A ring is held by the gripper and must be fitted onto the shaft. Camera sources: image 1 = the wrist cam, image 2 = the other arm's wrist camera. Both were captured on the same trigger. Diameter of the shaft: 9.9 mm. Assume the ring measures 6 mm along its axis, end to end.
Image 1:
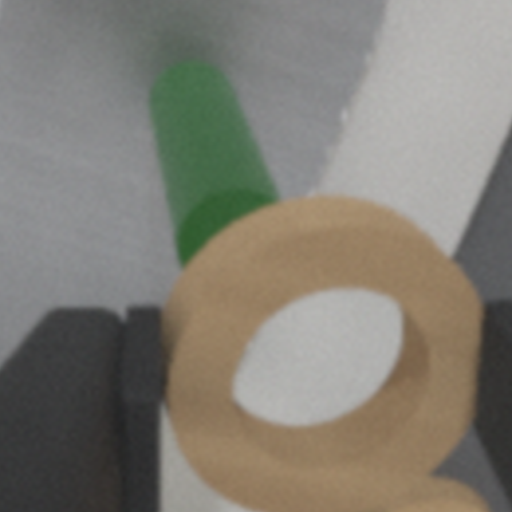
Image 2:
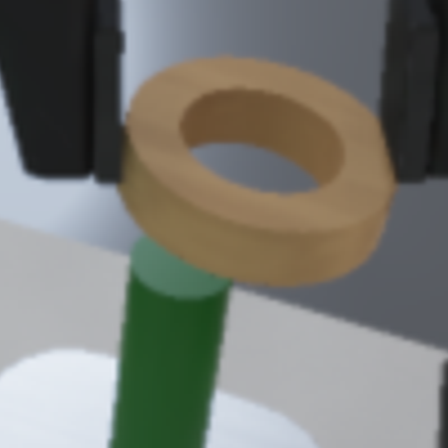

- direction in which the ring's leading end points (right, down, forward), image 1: [-0.16, -0.25, 0.96]
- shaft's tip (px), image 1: (236, 244)
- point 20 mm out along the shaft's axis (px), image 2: (205, 92)
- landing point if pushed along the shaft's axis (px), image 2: (232, 289)
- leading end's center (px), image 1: (311, 342)
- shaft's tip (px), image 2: (182, 261)
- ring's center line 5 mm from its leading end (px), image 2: (259, 151)
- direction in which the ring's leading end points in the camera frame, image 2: [-0.11, 0.82, 0.57]
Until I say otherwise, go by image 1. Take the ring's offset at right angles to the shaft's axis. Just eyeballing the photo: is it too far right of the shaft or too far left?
It's too far right.
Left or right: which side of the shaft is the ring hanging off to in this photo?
right
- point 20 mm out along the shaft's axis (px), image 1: (270, 355)
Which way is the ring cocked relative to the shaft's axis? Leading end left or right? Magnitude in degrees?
left, 5°
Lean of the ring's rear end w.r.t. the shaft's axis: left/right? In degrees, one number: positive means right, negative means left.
5
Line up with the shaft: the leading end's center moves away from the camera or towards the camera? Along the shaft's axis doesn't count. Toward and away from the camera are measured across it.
towards
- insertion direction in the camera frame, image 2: [-0.02, 0.82, 0.57]
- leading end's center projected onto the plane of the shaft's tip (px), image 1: (287, 281)
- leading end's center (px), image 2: (247, 195)
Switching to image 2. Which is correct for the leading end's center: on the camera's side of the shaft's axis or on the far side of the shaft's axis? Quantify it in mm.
camera's side, 2.7 mm
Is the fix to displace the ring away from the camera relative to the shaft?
Yes
